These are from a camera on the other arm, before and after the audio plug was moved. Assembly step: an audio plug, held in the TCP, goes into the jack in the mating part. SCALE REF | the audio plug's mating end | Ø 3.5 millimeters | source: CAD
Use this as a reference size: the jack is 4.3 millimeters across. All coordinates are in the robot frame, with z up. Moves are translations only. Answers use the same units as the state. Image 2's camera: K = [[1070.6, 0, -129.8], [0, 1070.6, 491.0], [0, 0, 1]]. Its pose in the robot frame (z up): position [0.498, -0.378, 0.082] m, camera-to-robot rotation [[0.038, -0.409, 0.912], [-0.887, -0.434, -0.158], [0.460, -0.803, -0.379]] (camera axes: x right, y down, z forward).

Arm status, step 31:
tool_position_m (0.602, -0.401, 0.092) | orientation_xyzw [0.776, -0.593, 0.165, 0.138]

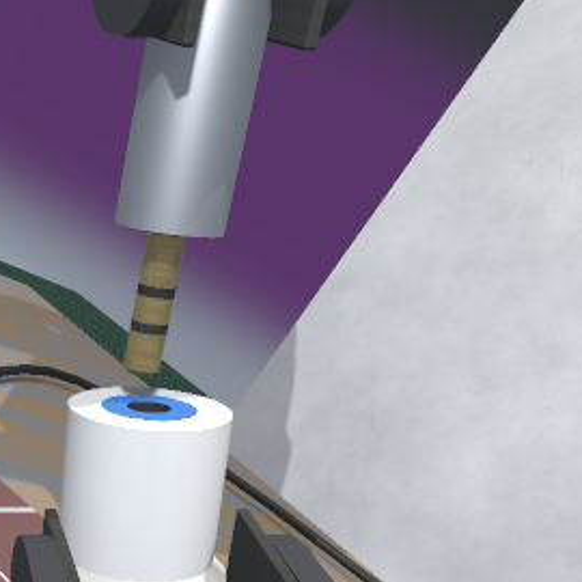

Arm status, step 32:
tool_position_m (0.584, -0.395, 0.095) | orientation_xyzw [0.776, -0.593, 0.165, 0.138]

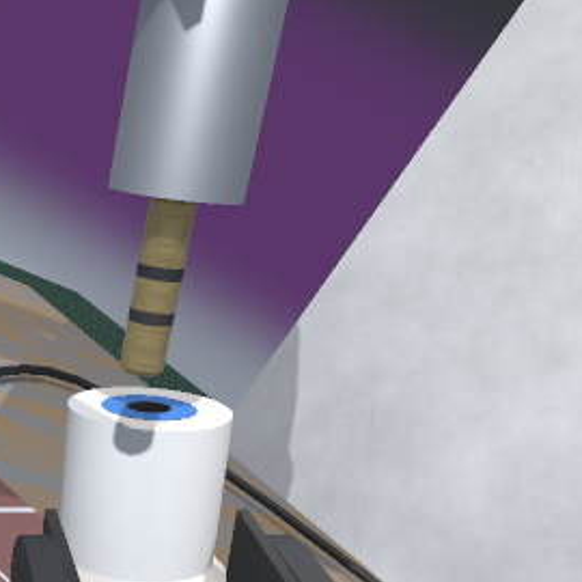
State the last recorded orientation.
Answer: [0.776, -0.593, 0.165, 0.138]
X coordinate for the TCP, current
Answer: 0.584
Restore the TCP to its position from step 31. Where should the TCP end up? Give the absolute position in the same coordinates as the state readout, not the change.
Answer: (0.602, -0.401, 0.092)
